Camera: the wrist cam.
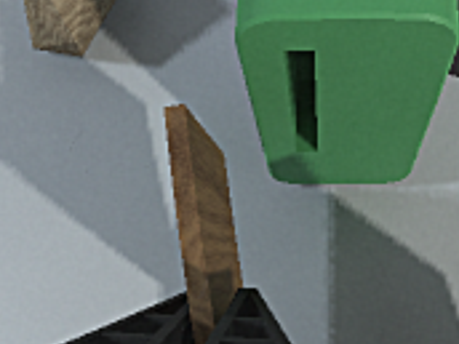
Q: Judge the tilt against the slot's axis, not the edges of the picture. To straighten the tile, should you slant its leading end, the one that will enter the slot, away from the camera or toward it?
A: away

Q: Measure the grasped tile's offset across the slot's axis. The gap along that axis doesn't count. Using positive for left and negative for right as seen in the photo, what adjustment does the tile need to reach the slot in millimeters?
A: -25.5 mm

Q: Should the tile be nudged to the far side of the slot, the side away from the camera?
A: No

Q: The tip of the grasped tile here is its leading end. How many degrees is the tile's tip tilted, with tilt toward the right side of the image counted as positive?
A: -10°

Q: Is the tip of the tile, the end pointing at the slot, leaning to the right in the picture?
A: No
